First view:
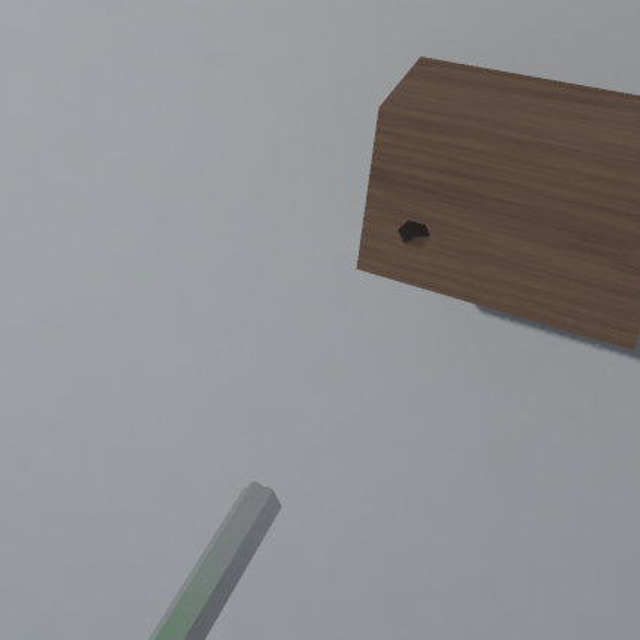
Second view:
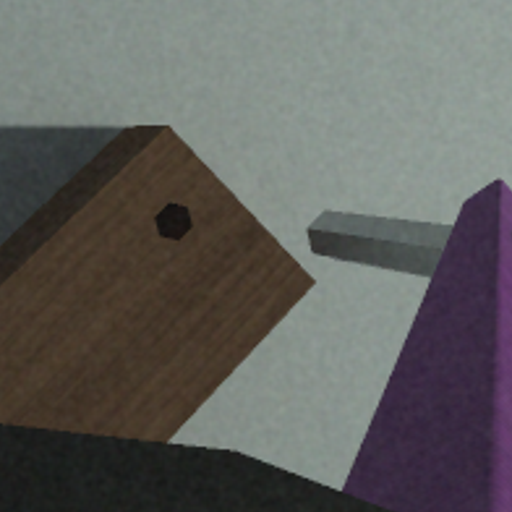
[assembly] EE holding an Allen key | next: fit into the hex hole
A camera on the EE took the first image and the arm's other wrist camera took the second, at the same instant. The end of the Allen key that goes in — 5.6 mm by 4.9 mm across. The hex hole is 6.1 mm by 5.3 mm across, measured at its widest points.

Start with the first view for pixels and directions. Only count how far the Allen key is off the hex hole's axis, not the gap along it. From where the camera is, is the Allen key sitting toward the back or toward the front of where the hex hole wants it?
back
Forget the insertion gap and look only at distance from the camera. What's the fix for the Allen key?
Move it toward the camera.
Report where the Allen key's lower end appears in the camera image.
[263, 496]
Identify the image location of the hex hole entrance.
[414, 234]
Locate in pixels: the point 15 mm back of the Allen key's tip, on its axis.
[213, 578]
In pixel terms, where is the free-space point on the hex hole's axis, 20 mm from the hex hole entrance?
[378, 293]
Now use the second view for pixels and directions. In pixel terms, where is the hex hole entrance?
[173, 221]
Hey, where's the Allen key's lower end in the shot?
[328, 234]
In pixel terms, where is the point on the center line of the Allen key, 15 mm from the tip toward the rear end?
[384, 243]
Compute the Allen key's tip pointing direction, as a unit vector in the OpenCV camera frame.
[-0.51, 0.01, 0.86]
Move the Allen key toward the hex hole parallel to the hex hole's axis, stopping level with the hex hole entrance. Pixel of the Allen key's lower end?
[159, 208]
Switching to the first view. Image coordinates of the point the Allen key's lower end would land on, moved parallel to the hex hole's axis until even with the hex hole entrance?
[413, 248]
